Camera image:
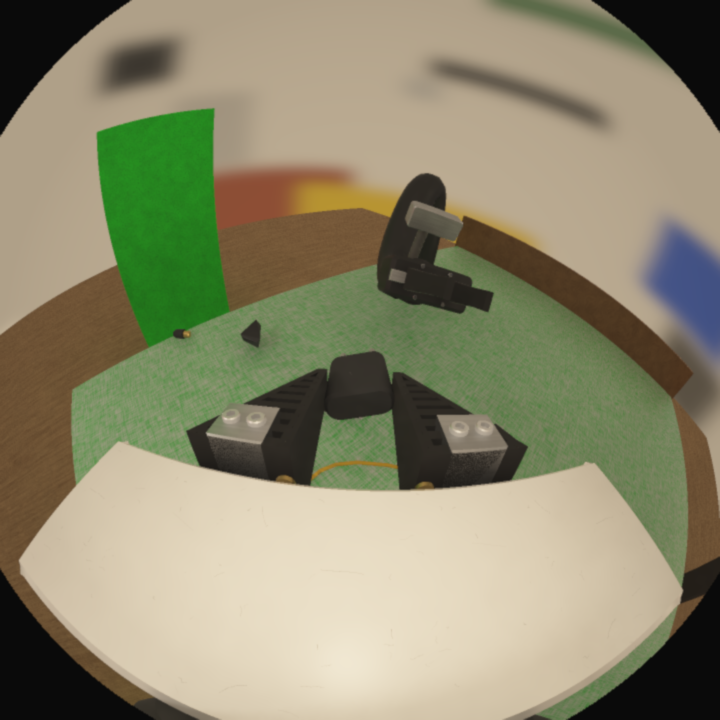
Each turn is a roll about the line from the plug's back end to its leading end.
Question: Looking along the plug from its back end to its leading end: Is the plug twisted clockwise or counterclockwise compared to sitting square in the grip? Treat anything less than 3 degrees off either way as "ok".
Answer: counterclockwise
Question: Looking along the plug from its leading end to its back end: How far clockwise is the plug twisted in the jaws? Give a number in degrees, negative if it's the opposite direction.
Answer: 12
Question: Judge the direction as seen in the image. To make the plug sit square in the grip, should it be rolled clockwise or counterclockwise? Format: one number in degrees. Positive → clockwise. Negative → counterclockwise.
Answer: 12
